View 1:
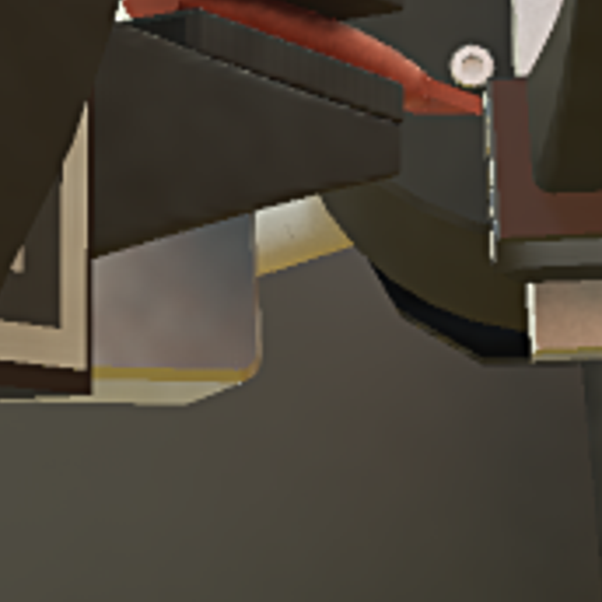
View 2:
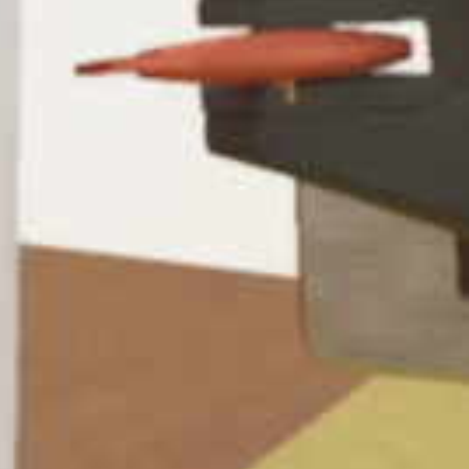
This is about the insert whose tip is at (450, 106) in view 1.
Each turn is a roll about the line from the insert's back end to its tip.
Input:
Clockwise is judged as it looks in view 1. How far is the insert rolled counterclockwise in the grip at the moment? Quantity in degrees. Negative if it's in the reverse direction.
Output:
-7
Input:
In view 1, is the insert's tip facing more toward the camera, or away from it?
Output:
away
